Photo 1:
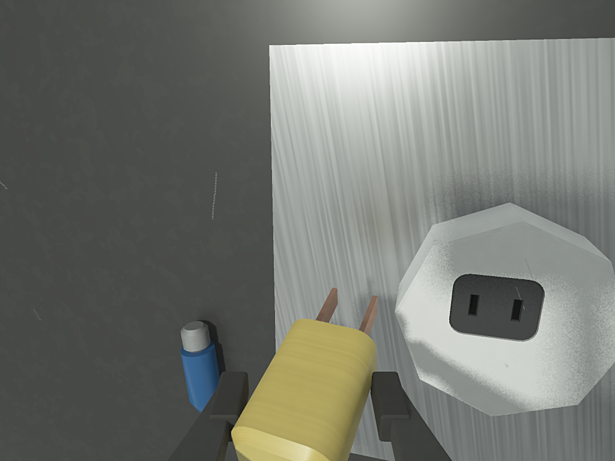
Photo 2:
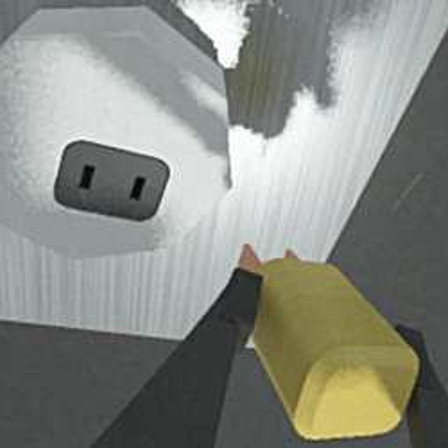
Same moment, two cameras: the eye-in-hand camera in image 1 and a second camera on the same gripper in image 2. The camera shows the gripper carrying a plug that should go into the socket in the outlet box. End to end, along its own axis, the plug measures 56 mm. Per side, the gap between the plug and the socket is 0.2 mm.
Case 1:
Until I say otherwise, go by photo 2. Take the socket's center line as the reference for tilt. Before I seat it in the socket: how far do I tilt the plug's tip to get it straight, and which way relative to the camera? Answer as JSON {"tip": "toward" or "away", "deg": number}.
{"tip": "toward", "deg": 13}
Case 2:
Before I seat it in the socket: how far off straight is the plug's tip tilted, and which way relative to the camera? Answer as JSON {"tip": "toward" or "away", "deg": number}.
{"tip": "away", "deg": 13}
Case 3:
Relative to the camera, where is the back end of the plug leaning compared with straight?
Toward the camera
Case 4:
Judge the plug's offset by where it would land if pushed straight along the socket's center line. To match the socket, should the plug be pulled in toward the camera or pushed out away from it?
Pulled in
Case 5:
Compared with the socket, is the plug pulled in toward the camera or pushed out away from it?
Pushed out
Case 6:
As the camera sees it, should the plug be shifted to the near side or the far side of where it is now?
the near side
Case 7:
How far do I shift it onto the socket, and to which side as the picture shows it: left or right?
39.5 mm to the left
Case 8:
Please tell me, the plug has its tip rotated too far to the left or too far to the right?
Too far to the left.
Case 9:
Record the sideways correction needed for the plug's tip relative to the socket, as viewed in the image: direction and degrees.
Right, 11°
